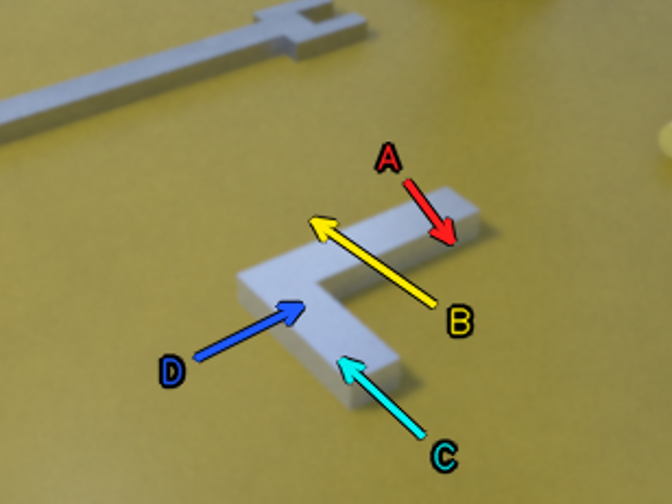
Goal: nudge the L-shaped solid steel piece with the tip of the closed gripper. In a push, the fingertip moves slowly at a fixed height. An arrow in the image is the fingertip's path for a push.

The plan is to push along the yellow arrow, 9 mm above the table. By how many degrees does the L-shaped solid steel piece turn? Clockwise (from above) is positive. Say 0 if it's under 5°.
-37
